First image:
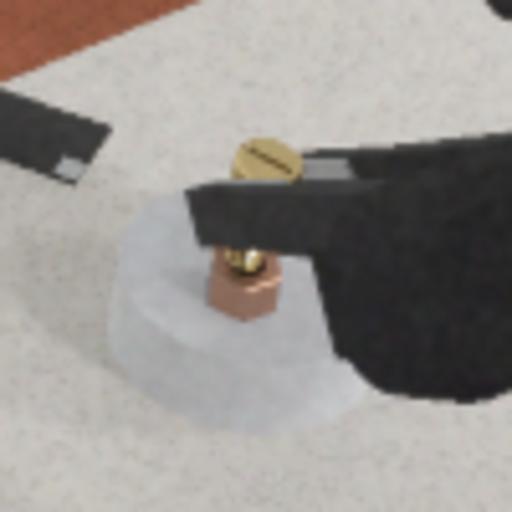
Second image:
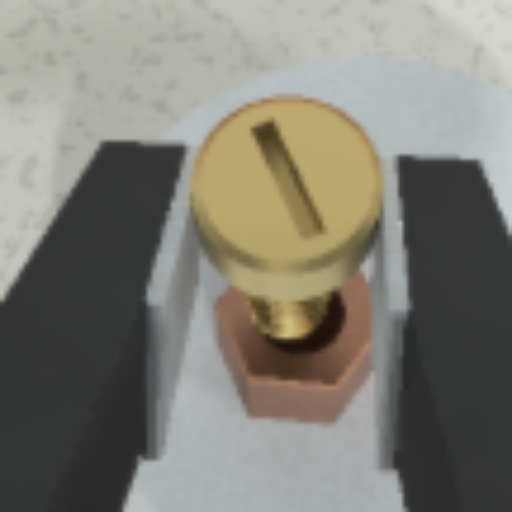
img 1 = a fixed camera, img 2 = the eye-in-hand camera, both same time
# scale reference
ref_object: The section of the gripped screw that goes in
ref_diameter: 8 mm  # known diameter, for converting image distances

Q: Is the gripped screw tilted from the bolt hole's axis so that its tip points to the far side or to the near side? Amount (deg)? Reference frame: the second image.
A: far side, 6 degrees

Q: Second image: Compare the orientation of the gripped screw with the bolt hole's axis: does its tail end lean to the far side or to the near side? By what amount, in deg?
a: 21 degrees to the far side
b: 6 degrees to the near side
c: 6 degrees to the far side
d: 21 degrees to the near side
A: b
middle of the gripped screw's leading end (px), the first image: (243,257)
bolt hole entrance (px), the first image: (247,263)
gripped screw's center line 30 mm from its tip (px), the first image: (269,164)
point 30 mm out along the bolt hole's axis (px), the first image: (266,161)
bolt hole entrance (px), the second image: (301,312)
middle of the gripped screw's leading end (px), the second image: (288,300)
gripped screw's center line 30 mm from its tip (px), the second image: (287,183)
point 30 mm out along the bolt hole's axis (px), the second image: (308,164)
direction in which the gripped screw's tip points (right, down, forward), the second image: [-0.04, 0.50, 0.87]
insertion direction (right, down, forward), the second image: [-0.05, 0.59, 0.81]
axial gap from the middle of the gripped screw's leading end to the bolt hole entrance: 2 mm
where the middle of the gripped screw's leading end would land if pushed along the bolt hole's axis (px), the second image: (287,309)
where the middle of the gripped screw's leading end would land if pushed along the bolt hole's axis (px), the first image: (241,264)
